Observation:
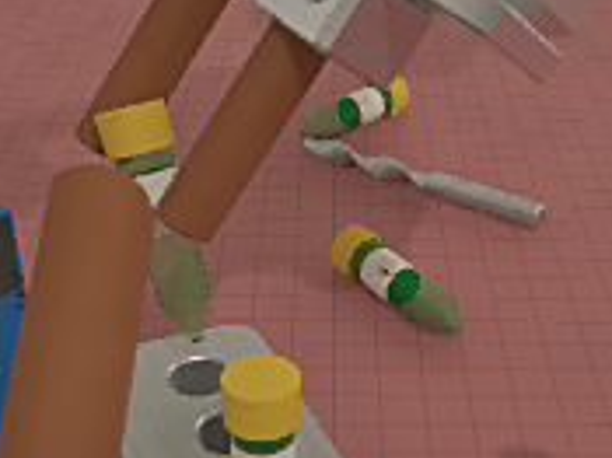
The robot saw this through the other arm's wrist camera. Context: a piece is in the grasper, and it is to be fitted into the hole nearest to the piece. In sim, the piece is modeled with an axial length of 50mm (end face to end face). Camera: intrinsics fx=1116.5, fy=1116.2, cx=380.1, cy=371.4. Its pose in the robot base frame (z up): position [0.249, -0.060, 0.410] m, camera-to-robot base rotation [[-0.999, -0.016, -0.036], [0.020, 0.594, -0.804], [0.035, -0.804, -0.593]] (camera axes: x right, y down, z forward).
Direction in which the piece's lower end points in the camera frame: [0.23, 0.93, 0.30]
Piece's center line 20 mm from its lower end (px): (170, 249)
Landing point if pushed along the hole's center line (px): (200, 375)
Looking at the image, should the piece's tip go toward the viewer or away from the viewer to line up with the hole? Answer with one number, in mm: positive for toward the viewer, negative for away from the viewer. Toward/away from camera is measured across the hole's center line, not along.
0
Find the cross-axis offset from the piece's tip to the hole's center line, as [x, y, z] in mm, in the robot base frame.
[0.1, 0.0, 0.0]
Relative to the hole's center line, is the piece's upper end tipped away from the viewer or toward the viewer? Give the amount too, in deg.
Away, 21°
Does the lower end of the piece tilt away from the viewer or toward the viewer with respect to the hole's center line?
Toward
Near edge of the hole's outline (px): (201, 394)
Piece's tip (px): (197, 340)
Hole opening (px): (199, 375)
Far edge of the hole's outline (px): (198, 357)
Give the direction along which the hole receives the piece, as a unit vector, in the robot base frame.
[0.00, 0.00, -1.00]
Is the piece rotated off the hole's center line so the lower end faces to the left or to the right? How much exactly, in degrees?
Right, 12°
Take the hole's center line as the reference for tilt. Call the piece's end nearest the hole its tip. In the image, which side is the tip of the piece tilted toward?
Right
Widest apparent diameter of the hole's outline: 63 px
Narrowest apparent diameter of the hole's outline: 37 px
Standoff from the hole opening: 9 mm
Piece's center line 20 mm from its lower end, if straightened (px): (191, 258)
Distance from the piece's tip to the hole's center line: 0 mm
